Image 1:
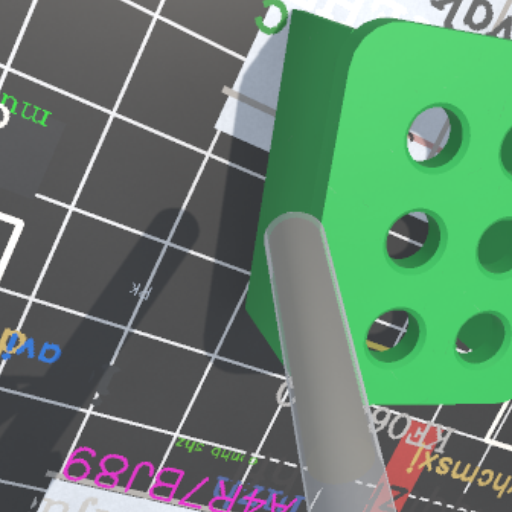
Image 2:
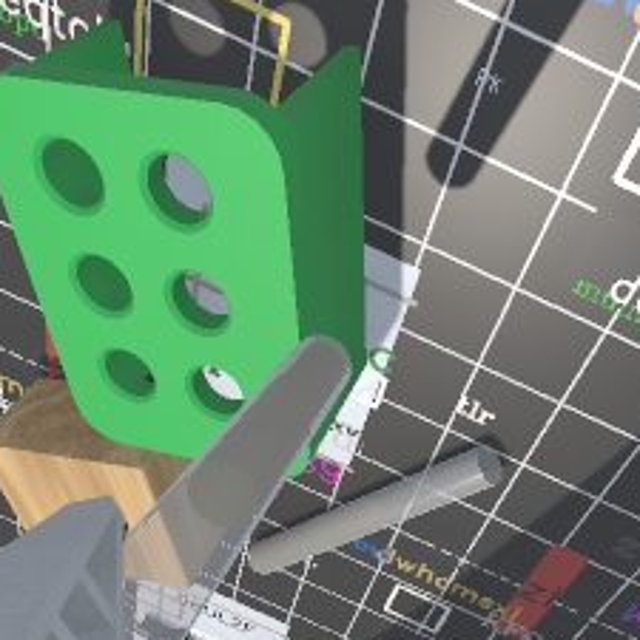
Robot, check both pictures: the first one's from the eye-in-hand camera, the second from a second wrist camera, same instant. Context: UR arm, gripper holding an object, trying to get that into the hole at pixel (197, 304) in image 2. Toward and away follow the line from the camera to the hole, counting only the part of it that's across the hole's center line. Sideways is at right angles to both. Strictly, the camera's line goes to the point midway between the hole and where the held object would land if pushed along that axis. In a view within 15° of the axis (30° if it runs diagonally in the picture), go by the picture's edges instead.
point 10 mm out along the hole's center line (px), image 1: (436, 258)
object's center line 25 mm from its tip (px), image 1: (311, 320)
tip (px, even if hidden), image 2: (322, 364)
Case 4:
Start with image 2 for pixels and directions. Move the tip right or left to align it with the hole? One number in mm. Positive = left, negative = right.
24.9
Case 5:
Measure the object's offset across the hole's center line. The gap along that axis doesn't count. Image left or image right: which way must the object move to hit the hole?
Image left
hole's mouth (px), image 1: (415, 242)
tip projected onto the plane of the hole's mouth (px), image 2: (338, 340)
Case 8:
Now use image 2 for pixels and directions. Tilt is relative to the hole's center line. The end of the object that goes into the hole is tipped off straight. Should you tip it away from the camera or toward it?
toward
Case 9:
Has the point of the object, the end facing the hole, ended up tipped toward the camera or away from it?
Away from it
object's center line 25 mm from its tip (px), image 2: (286, 411)
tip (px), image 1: (294, 234)
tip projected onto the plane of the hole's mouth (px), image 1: (281, 221)
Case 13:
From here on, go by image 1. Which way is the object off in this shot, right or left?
It's off to the left.
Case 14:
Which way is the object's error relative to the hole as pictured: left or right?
Left
